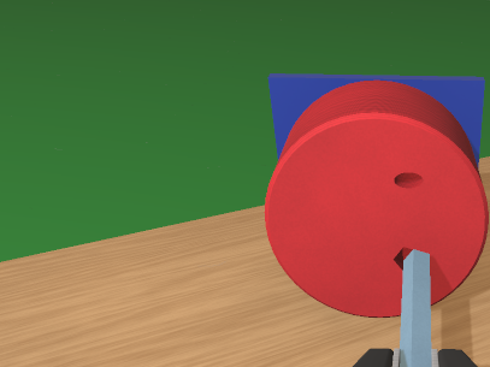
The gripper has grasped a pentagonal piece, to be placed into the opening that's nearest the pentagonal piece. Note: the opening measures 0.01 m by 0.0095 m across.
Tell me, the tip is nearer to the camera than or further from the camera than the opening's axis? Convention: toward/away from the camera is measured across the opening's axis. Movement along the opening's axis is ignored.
Nearer
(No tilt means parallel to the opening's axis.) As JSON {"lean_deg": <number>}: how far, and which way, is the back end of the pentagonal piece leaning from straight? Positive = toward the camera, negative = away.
{"lean_deg": -3}
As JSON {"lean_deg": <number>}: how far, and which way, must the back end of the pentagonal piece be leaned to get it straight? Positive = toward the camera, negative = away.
{"lean_deg": 3}
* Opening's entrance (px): [408, 259]
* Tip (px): [417, 260]
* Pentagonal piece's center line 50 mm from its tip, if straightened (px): [423, 346]
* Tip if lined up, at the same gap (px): [408, 263]
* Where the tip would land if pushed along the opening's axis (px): [417, 256]
